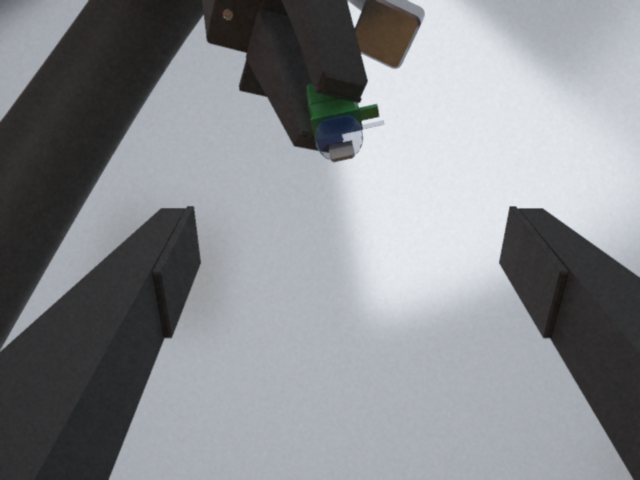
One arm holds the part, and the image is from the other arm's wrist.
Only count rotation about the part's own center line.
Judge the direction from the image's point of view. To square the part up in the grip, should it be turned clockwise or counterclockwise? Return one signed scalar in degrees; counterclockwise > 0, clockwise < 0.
-32
